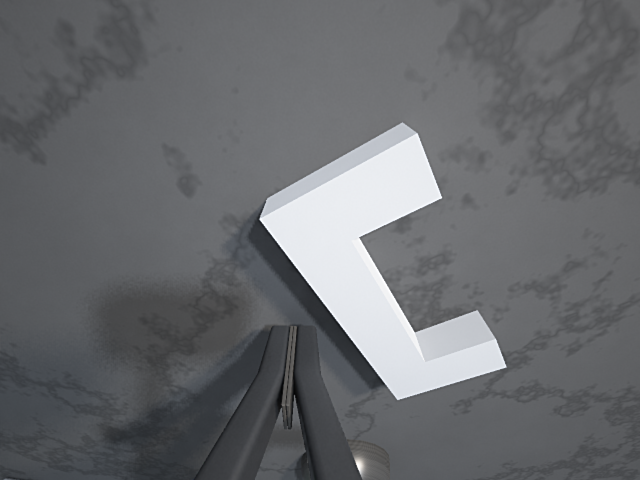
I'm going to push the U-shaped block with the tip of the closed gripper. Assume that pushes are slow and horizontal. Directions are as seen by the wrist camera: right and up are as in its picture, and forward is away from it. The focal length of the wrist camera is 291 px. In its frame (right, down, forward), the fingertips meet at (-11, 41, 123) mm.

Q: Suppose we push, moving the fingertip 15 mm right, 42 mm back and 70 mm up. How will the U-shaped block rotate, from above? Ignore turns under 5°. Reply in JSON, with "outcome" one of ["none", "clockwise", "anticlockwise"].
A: {"outcome": "clockwise"}

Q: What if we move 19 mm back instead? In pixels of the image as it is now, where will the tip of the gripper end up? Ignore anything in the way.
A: (289, 354)

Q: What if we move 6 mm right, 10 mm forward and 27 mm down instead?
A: (309, 388)

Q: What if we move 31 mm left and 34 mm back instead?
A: (182, 374)
